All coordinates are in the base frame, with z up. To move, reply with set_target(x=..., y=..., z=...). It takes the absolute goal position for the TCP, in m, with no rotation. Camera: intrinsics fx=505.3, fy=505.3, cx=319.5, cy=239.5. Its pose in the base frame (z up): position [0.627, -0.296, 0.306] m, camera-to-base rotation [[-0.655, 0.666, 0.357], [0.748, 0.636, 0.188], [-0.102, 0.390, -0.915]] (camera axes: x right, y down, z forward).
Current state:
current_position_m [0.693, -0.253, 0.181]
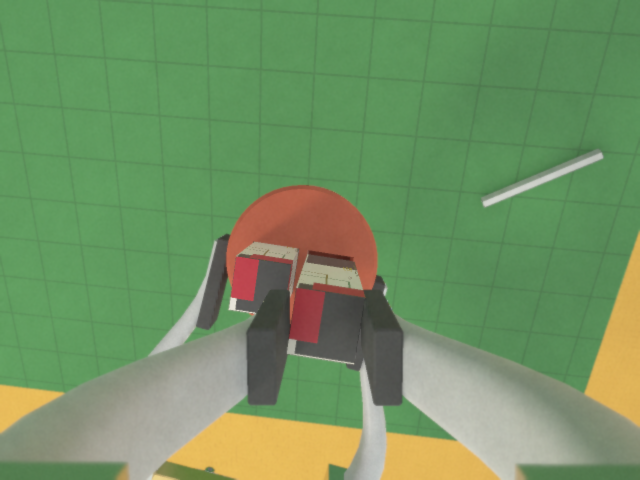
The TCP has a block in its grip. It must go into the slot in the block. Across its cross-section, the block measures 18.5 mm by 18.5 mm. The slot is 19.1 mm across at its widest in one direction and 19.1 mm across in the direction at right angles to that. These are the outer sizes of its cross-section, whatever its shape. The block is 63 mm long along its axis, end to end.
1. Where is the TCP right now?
[0.693, -0.253, 0.181]
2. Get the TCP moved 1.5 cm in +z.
set_target(x=0.693, y=-0.253, z=0.196)
